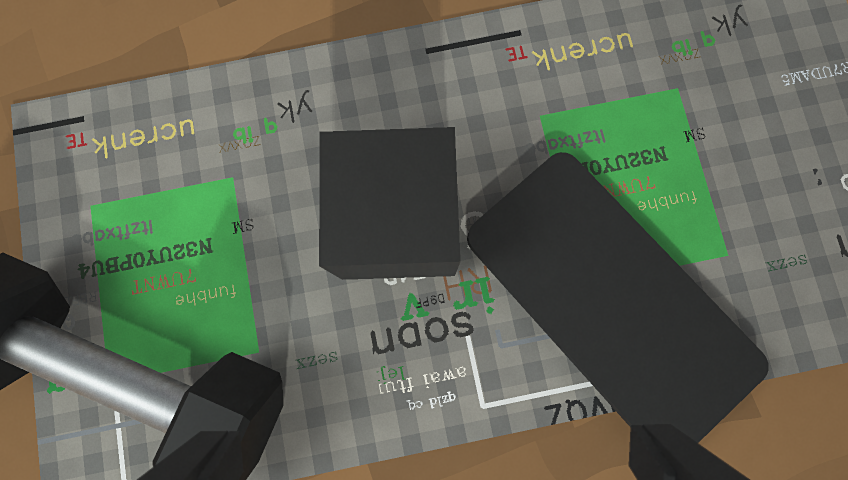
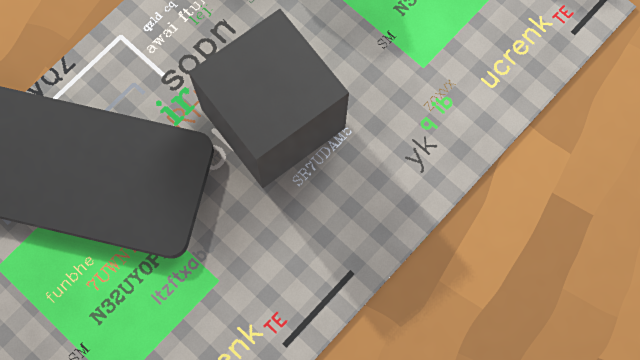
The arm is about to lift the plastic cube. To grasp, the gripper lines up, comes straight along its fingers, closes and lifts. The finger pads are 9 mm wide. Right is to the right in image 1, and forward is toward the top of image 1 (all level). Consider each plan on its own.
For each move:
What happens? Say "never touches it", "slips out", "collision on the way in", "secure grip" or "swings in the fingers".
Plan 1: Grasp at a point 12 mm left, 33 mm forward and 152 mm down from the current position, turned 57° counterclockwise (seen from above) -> collision on the way in
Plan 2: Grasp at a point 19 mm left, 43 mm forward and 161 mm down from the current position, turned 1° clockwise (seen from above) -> never touches it
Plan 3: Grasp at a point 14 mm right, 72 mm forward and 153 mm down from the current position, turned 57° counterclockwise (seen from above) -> slips out
